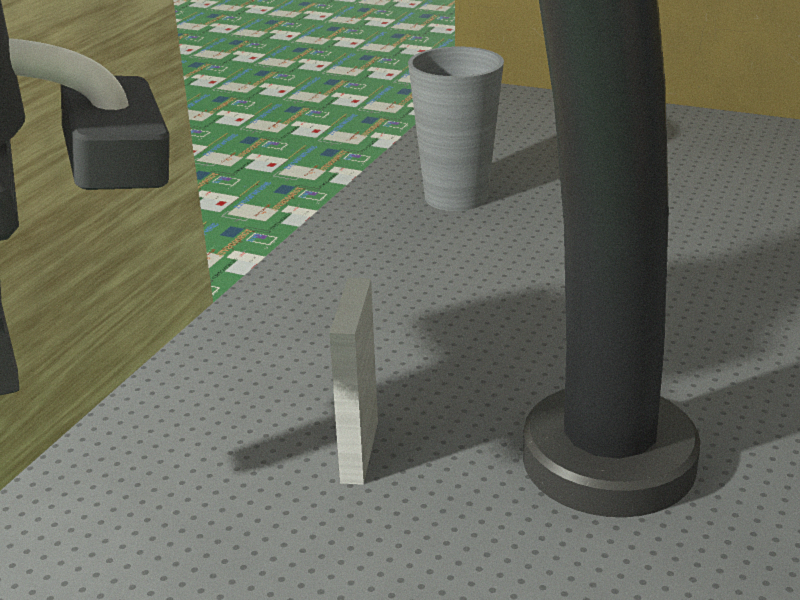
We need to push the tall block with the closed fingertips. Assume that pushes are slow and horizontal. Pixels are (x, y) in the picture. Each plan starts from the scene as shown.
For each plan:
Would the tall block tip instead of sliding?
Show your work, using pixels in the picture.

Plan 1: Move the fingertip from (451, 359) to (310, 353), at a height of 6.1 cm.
Center of mass: (355, 381)
The push is 6.1 cm up, and the edge of the base is 0.6 cm past the center of mass.
Tipping takes table friction over about 0.1, and most tables have more.
Answer: Yes.

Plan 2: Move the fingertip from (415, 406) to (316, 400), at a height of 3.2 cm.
Center of mass: (355, 381)
The push is 3.2 cm up, and the edge of the base is 0.6 cm past the center of mass.
Tipping takes table friction over about 0.2, and most tables have more.
Answer: Yes.
